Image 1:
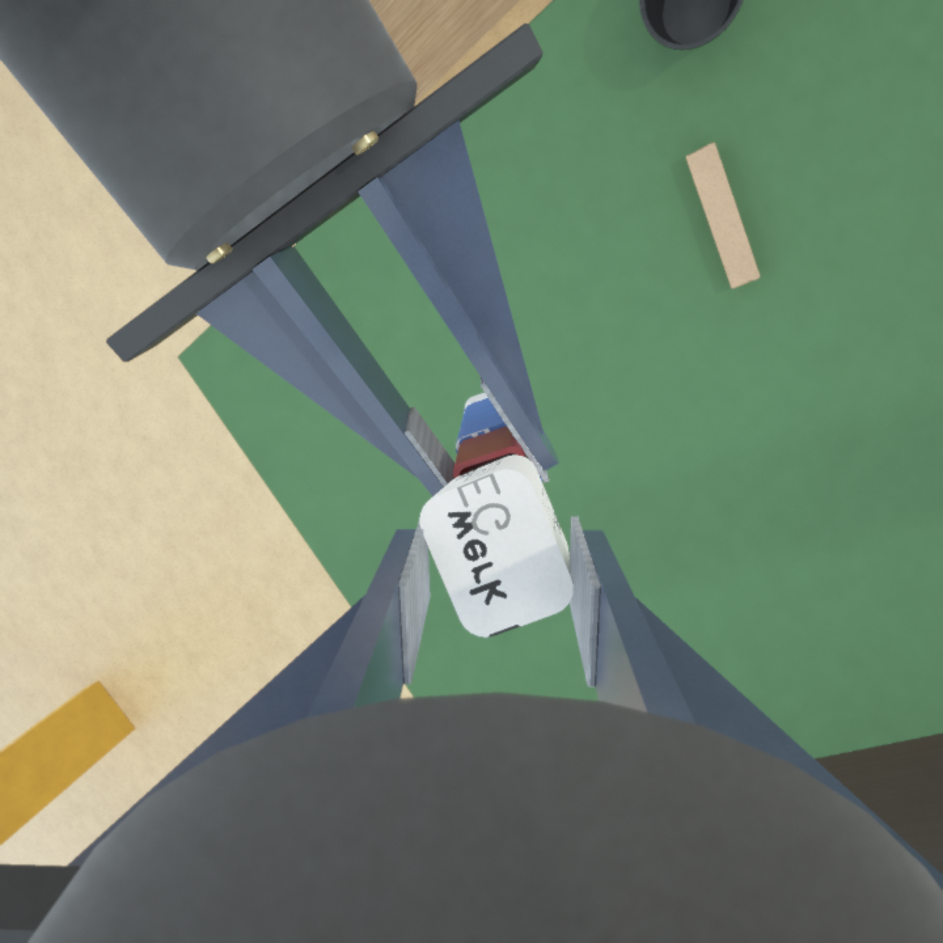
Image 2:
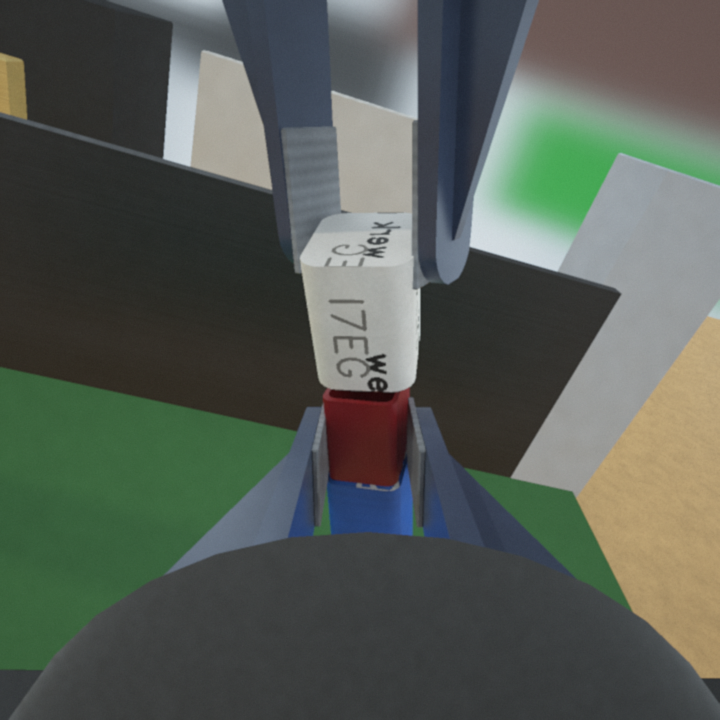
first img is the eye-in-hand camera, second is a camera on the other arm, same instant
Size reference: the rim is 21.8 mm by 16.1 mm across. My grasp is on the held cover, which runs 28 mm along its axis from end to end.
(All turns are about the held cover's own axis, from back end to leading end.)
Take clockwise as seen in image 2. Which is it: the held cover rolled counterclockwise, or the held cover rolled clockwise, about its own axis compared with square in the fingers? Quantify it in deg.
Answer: Counterclockwise, 22.7°
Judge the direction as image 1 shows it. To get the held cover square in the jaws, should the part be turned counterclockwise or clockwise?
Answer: Clockwise
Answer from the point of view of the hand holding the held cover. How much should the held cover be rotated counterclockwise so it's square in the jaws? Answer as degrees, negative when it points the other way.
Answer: -22.7
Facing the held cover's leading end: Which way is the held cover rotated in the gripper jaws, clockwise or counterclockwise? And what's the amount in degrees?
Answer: Clockwise, 22.7°
